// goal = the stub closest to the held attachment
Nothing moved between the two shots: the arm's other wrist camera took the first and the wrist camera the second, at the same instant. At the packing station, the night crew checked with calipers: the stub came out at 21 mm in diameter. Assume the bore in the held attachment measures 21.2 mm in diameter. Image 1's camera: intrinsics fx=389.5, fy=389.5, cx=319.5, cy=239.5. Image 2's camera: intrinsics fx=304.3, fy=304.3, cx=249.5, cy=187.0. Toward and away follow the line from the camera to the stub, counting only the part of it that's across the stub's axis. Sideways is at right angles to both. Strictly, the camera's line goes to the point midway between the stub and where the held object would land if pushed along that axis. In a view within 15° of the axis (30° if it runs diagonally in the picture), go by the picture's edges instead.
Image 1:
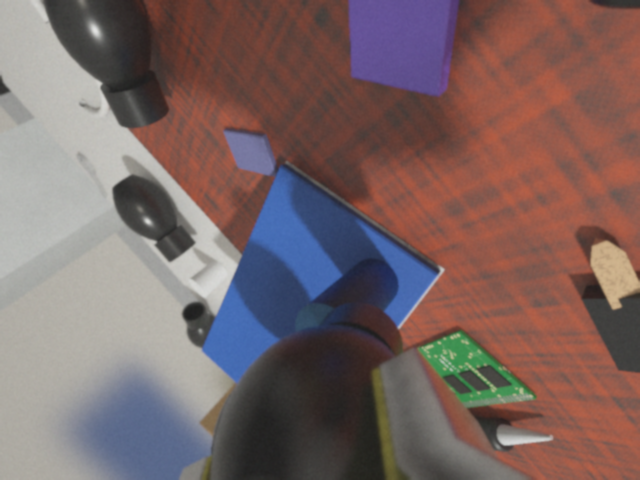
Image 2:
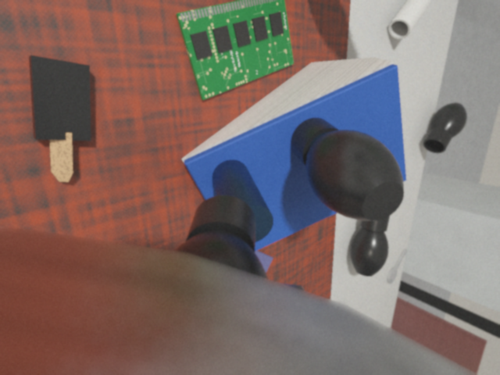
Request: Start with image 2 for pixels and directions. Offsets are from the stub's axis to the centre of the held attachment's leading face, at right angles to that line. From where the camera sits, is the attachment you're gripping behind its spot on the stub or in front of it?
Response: In front
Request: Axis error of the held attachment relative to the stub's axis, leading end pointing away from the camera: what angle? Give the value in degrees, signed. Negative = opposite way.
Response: 5
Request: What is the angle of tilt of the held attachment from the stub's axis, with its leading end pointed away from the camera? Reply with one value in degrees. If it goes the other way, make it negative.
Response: 5
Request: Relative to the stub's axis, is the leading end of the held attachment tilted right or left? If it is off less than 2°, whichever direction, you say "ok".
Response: right
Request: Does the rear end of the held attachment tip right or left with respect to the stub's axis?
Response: left
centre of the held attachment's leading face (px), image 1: [359, 344]
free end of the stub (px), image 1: [323, 334]
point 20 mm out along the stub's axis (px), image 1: [290, 368]
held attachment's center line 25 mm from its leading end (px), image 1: [342, 385]
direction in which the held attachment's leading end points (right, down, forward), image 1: [0.25, -0.12, 0.96]
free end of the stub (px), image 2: [250, 225]
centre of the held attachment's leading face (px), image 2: [225, 221]
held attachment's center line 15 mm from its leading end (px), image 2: [220, 245]
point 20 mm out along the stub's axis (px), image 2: [263, 256]
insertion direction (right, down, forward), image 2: [-0.24, -0.50, 0.83]
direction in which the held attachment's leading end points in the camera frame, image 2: [0.04, -0.50, 0.87]
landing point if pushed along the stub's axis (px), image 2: [223, 216]
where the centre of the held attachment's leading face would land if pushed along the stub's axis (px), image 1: [363, 338]
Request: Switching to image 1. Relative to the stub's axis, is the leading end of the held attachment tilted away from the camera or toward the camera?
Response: away
